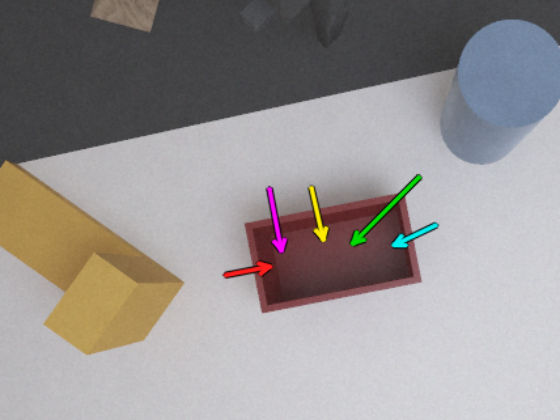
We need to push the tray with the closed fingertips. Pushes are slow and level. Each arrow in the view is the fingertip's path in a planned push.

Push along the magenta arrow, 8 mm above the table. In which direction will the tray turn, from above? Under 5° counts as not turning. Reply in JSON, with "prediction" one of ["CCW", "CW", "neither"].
{"prediction": "CCW"}
